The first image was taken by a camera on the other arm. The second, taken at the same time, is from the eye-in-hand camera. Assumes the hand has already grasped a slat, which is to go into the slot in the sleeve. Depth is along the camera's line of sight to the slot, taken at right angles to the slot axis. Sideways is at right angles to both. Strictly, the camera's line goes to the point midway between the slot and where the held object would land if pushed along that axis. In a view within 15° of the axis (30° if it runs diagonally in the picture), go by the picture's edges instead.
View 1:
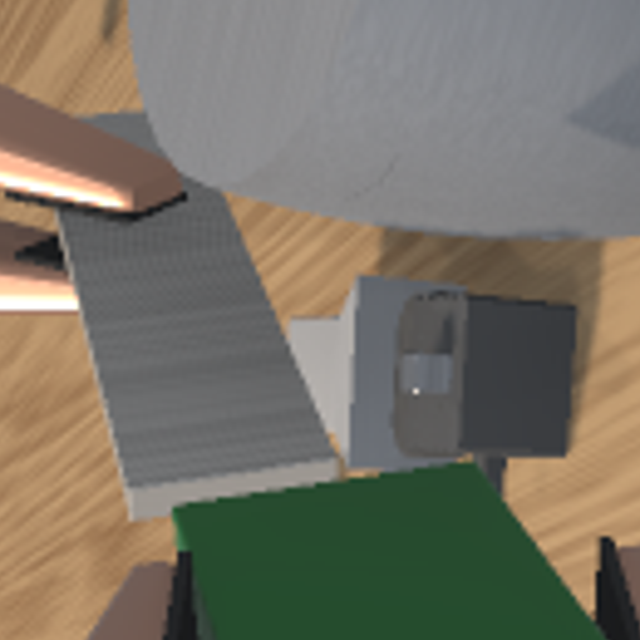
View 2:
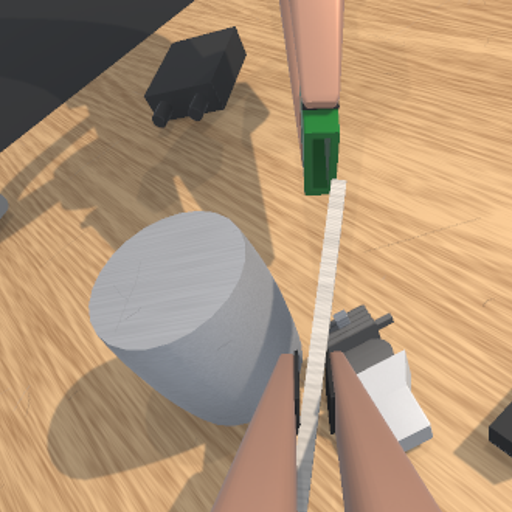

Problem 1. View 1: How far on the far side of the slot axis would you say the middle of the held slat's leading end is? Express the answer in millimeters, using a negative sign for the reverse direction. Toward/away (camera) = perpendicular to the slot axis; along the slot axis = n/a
1.8
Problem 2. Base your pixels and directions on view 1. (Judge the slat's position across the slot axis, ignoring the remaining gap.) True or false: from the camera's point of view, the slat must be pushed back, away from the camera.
False
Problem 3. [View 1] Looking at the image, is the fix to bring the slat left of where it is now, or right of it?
The fix is to bring it right.
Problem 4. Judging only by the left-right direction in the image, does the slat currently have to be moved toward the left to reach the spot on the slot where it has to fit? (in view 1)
No
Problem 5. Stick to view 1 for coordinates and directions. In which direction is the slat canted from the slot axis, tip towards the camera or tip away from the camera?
away
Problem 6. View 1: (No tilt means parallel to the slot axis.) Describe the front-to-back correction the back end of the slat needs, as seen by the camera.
Leaning away from the camera
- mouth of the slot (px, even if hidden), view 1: [330, 534]
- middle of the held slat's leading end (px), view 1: [235, 490]
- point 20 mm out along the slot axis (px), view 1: [282, 439]
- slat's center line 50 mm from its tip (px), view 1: [154, 251]
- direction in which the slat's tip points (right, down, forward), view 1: [0.25, 0.66, -0.71]
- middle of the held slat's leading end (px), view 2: [337, 203]
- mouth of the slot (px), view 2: [320, 166]
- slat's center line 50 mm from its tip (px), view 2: [316, 366]
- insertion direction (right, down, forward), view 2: [-0.04, -0.95, 0.29]
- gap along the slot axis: 17.9 mm
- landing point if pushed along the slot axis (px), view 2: [333, 153]
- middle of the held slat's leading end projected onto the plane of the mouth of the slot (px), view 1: [272, 579]
